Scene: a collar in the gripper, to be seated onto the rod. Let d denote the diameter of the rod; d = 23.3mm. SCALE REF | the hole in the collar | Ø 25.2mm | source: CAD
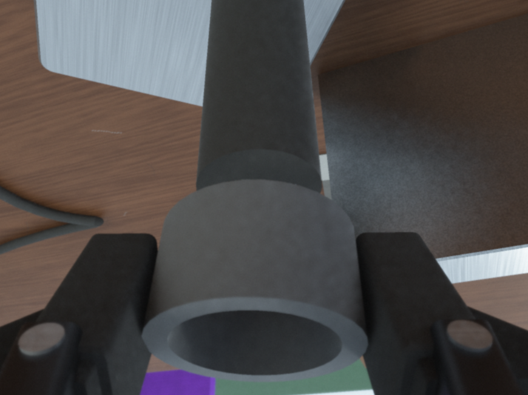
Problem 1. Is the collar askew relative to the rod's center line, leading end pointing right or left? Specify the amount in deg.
2° right
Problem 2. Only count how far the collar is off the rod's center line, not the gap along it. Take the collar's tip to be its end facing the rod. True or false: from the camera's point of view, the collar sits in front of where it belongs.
True
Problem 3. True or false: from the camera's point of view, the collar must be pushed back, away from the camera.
True
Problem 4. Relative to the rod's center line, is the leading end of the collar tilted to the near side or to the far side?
far side
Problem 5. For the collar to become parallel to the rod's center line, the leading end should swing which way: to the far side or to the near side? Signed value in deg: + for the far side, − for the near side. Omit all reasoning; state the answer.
-5
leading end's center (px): (258, 240)
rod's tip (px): (259, 189)
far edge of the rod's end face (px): (259, 221)
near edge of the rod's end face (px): (258, 149)
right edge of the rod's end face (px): (321, 189)
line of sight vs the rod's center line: 55°
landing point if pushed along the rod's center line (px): (258, 186)
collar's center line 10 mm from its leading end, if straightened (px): (258, 295)
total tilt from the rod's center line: 5°
